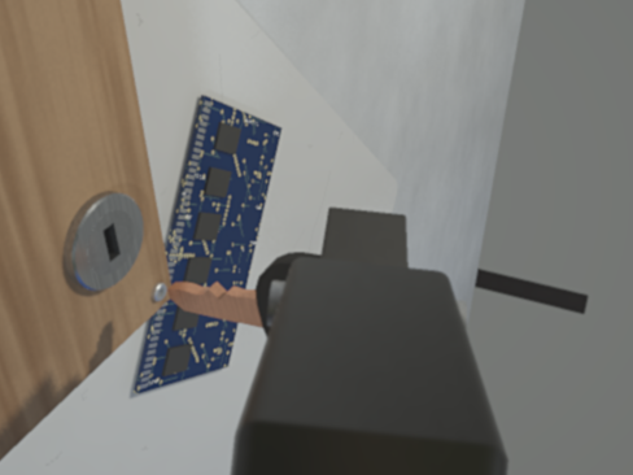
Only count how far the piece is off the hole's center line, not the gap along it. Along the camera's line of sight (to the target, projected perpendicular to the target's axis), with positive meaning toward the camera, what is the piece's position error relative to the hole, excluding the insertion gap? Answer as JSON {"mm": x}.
{"mm": -8.2}
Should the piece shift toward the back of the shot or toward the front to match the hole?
Toward the front
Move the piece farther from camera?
No
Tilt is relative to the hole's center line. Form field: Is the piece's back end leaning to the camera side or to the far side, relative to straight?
The back end leans 9° to the camera side.
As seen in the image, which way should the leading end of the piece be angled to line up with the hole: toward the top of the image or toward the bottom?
top
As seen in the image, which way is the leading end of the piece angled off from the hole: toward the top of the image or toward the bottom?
bottom
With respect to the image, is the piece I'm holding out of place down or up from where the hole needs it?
down
